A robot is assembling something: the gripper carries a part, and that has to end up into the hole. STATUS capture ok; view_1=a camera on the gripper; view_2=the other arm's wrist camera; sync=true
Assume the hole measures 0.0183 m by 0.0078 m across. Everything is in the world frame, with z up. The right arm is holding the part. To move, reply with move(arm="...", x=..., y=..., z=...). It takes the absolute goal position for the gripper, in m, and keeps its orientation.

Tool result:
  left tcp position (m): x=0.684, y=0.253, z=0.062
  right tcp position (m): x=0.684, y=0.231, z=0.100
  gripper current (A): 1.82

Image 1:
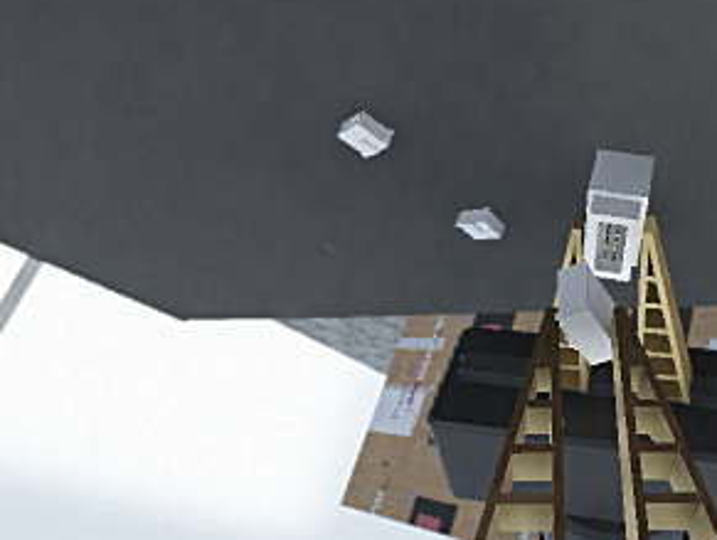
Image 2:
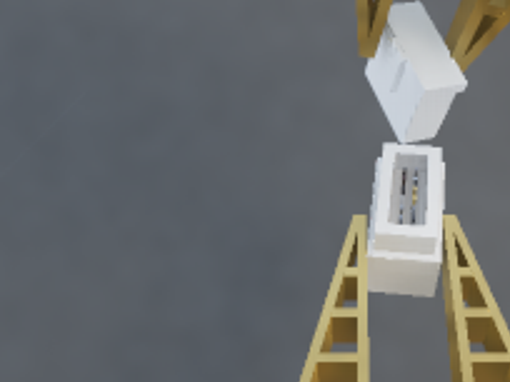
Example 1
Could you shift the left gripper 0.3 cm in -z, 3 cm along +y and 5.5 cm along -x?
move(arm="left", x=0.629, y=0.283, z=0.059)
